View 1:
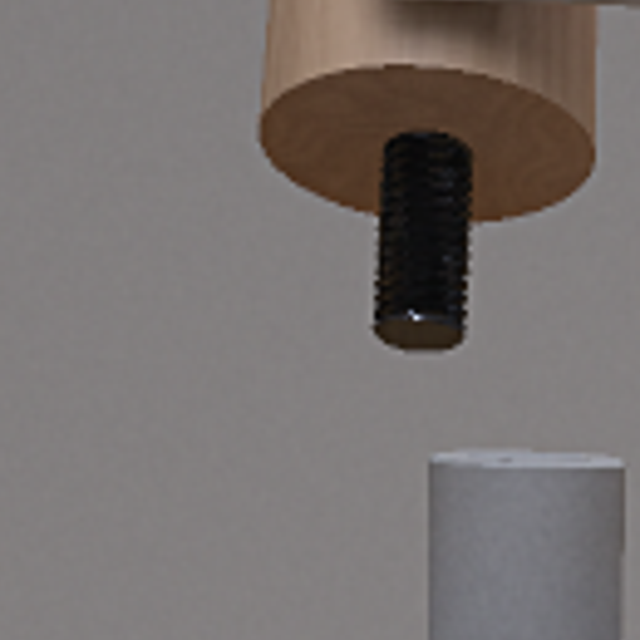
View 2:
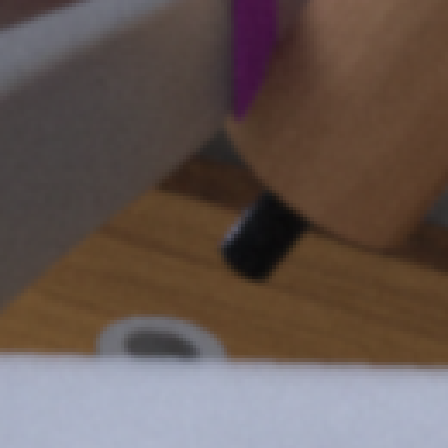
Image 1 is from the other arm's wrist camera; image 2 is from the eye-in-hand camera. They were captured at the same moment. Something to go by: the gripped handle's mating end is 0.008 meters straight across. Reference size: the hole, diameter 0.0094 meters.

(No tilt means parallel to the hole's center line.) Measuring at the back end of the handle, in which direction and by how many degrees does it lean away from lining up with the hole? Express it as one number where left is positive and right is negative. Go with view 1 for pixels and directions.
-2°

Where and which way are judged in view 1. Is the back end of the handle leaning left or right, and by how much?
Right, 2°

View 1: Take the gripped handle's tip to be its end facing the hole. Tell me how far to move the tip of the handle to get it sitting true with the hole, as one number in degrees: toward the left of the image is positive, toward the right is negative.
-2°

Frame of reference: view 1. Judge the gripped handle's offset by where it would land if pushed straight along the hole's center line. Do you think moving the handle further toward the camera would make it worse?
No

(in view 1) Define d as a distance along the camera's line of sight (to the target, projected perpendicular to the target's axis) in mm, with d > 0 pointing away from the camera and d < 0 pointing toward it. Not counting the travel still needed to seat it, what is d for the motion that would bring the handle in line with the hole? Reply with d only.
-6.5

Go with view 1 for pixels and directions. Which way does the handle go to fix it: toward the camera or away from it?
Toward the camera, 6.5 mm.

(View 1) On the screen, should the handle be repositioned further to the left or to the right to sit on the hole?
It should be repositioned further to the right.

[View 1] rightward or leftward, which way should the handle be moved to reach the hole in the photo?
rightward

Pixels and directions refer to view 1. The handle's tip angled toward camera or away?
toward

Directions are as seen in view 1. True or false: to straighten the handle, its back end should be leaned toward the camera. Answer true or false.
true
